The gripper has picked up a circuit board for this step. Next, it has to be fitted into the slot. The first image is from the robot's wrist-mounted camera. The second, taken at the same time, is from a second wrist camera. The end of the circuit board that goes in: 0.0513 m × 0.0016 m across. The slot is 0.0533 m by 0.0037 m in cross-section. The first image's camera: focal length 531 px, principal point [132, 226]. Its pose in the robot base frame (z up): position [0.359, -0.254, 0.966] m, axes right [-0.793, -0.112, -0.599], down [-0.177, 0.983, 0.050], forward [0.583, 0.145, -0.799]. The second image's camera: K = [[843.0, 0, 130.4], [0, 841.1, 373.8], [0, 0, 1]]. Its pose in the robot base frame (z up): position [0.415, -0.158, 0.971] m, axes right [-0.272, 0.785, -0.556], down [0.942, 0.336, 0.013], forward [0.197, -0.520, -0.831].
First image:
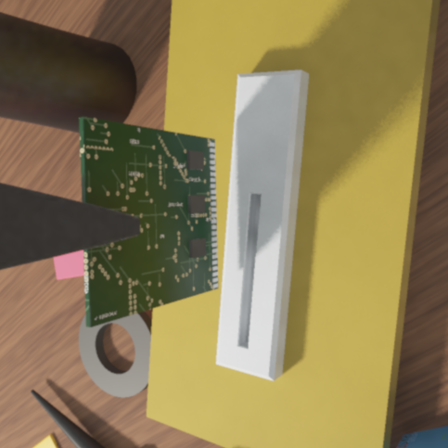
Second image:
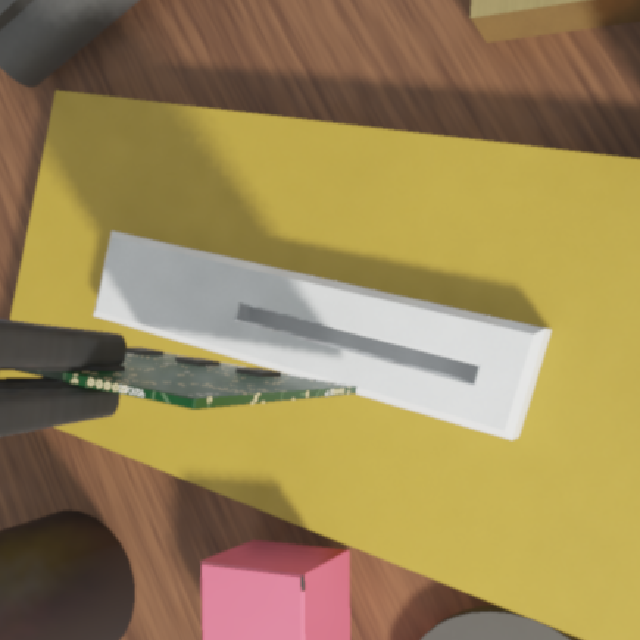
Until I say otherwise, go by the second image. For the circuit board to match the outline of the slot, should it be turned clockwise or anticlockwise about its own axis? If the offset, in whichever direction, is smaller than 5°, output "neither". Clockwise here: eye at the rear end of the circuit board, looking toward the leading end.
clockwise
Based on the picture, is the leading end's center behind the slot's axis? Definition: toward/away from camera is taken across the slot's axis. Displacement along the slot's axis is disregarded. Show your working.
The second image: leading end at [243, 369], slot at [347, 340]
The first image: leading end at [214, 214], slot at [249, 271]
Let g be the gap along the axis, d the offset away from the second image's camera, and s the offset downward in the second image
s ≈ 6.6 mm
In the second image it looks 21.5 mm out along the axis: 0.33 g + 0.94 d - 0.05 s = 21.5
In the first image it looks 5.4 mm out along the axis: 0.43 g - 0.14 d + 0.89 s = 5.4
Solving: g = 5.8 mm, d = 21.2 mm
Answer: yes
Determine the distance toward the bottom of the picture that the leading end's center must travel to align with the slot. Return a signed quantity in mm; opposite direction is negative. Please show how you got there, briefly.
Leading end at [243, 369], slot at [347, 340]
Gap along the axis ≈ 5.9 mm
Pushed straight in, it lands at [255, 369]
Its miss has a component of 30.1 px toward the bottom of the picture
Scale that way ≈ 4.57 px/mm
Offset = 30.1 / 4.57 = 6.6 mm
Answer: -6.6
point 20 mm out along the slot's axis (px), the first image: [222, 279]
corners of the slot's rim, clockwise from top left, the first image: [250, 193], [260, 194], [247, 348], [238, 345]
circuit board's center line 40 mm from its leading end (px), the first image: [147, 218]
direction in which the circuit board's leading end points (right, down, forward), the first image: [0.60, -0.05, 0.80]
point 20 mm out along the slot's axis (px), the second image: [311, 338]
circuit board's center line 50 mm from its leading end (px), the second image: [113, 372]
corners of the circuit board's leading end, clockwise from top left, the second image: [149, 349], [354, 385], [353, 393], [148, 356]
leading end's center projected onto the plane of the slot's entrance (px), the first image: [222, 213]
